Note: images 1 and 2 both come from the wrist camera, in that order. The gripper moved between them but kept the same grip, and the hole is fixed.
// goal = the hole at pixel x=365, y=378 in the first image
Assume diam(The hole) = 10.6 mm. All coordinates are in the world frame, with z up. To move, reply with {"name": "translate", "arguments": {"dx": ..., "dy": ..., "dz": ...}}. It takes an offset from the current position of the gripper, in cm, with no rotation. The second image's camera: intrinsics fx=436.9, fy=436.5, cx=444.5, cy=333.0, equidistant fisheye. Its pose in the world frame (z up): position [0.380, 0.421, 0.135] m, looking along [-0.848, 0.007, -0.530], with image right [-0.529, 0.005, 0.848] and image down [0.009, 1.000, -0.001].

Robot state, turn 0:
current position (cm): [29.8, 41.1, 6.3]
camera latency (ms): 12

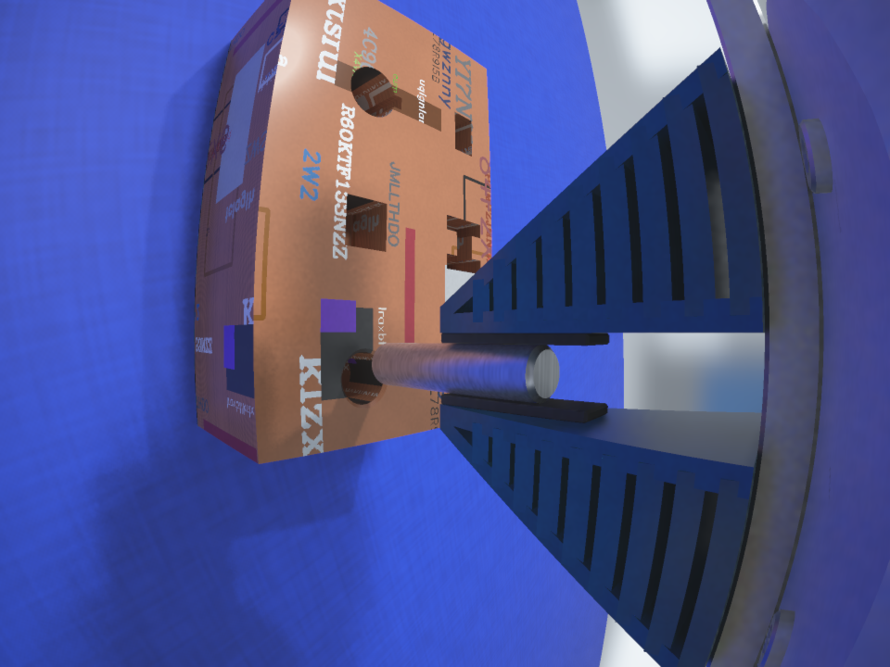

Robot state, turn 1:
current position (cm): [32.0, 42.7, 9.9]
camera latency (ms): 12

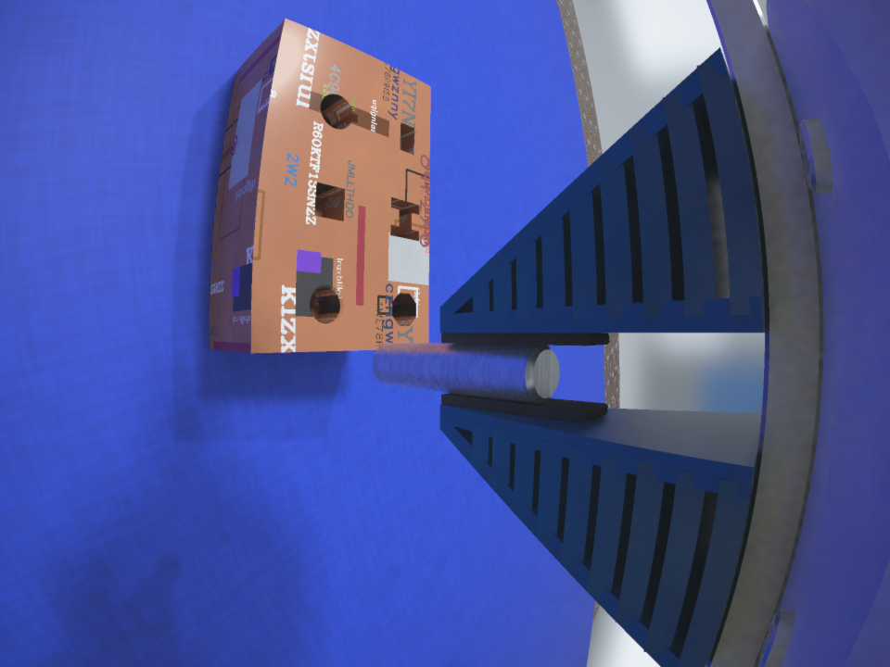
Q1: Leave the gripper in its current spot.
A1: {"name": "translate", "arguments": {"dx": 0.0, "dy": 0.0, "dz": 0.0}}

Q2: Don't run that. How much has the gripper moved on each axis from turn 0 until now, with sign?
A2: [2.2, 1.6, 3.6]

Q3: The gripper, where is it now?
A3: [32.0, 42.7, 9.9]
